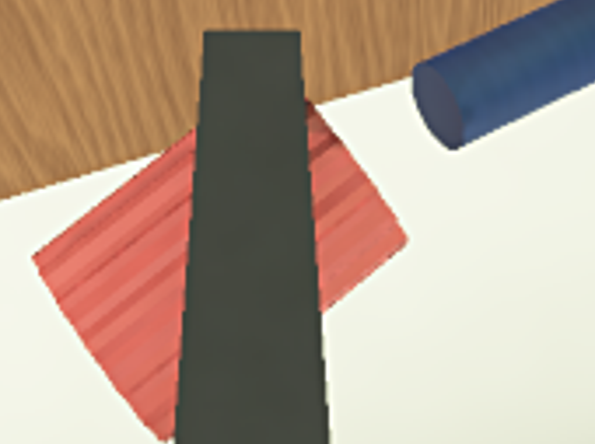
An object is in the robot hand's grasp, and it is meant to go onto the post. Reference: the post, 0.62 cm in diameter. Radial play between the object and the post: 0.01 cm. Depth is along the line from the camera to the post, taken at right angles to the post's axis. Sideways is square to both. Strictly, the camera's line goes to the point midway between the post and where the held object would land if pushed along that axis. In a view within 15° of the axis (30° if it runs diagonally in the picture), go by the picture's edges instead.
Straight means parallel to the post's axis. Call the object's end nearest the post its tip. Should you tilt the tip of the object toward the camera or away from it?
away
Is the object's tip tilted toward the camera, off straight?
Yes.
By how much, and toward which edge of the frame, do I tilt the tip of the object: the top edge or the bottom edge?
13.2° toward the bottom edge
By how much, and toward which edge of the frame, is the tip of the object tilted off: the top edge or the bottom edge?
13.2° toward the top edge
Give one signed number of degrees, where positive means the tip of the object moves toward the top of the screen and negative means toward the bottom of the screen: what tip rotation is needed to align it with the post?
-13.2
